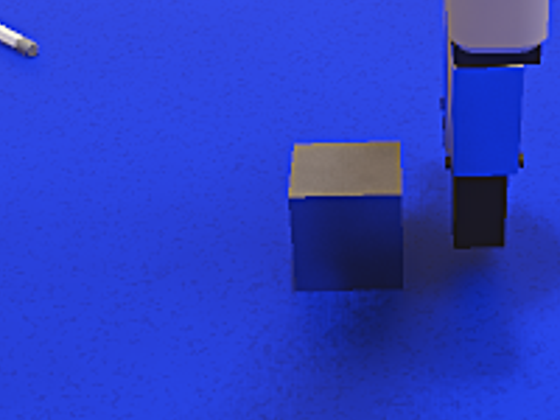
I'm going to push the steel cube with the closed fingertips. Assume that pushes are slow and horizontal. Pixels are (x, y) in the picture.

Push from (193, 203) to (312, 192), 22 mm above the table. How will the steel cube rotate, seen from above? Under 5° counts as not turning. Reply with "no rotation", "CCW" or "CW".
CW
